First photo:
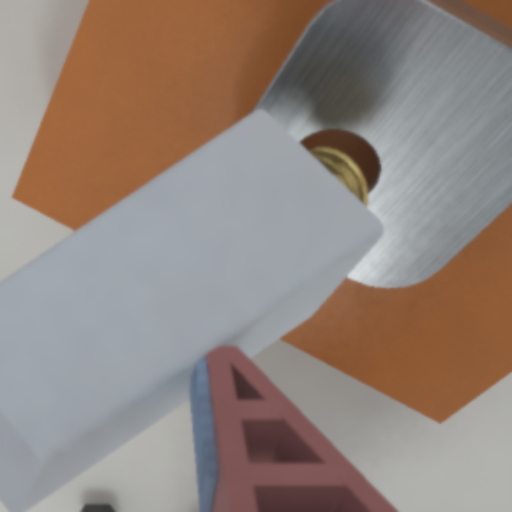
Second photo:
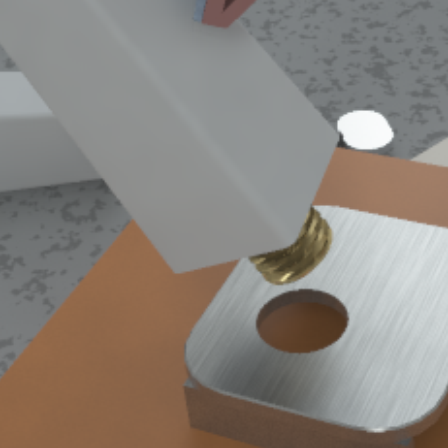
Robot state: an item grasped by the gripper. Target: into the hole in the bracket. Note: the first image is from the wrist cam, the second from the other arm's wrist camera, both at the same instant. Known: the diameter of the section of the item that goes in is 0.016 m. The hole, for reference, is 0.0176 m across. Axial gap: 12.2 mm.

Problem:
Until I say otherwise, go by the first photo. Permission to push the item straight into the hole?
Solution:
No. Tilt the item's tail end 28.9 degrees to the right, pivoting on its tip. Move the item 0.4 cm further from the camera. Then guide it straight in.
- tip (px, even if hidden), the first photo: [332, 186]
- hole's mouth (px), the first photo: [333, 168]
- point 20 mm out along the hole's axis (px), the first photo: [320, 231]
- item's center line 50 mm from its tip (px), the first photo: [134, 320]
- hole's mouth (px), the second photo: [302, 320]
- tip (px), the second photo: [299, 254]
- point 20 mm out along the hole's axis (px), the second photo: [293, 236]
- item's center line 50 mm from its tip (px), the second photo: [138, 58]
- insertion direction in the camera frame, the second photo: [0.09, 0.86, 0.51]
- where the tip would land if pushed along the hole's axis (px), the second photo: [304, 304]
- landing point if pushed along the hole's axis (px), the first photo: [339, 149]
